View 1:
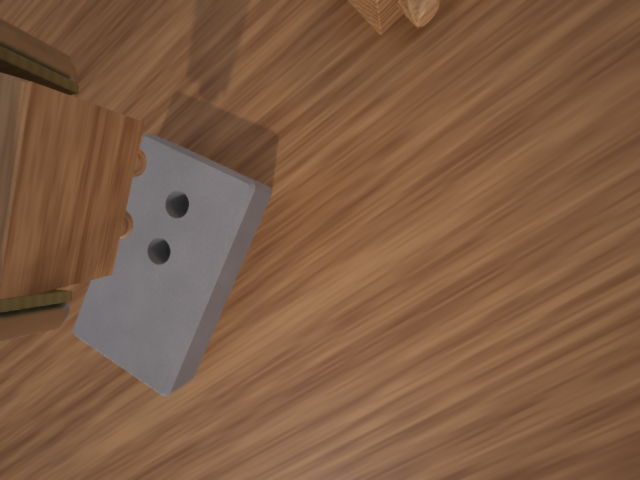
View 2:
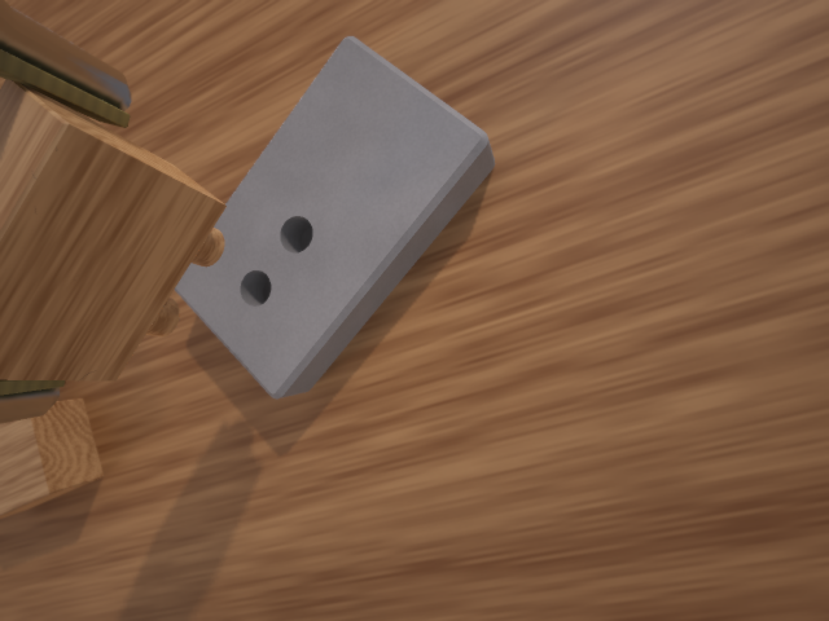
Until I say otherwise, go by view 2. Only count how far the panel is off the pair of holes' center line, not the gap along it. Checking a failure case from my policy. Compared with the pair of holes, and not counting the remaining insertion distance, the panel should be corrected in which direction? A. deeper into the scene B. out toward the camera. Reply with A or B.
B
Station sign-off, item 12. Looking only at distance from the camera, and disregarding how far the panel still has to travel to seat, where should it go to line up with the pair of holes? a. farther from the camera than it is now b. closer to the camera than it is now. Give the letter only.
b
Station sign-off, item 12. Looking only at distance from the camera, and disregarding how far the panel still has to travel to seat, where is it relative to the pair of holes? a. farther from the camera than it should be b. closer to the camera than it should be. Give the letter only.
a
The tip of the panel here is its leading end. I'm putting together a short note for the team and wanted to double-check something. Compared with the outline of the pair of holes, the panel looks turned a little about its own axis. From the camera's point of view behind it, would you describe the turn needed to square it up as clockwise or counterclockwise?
Clockwise
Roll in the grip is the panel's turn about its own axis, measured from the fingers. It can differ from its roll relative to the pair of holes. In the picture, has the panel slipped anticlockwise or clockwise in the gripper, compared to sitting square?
clockwise
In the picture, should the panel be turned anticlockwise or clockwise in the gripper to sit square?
anticlockwise
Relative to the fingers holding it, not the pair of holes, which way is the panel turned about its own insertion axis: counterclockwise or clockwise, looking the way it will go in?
Clockwise
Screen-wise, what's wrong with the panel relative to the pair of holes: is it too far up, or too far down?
It's too far down on the screen.
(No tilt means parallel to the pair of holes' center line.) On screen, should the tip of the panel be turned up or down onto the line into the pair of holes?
up
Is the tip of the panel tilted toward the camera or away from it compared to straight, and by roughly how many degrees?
Toward the camera, 4°
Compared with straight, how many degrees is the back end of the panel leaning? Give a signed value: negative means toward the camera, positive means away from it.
+4°
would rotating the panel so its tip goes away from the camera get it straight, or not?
yes
